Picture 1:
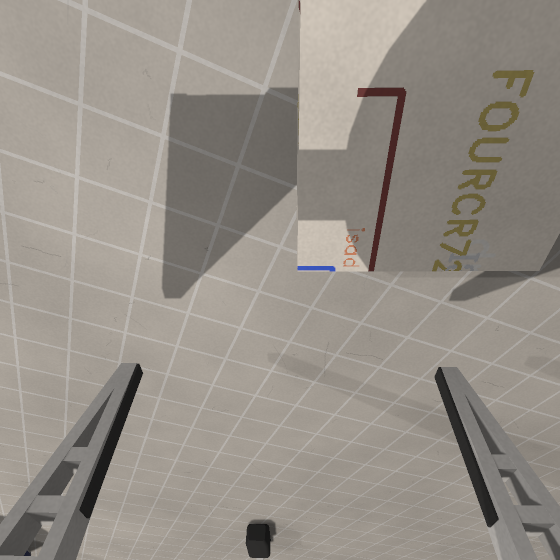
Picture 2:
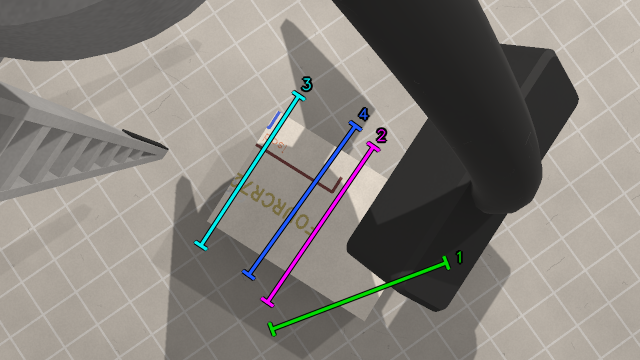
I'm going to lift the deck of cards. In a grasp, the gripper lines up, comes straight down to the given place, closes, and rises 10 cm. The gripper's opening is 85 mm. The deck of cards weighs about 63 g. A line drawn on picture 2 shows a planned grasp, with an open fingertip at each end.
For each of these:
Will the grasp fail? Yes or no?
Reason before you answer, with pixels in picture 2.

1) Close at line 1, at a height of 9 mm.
Open fingertips: (271, 329) and (446, 262)
Way in: clear.
The fingers overlap it by 8 mm from their tips.
They meet a corner or a slope.
That's too steep for friction to hold.
Answer: Yes
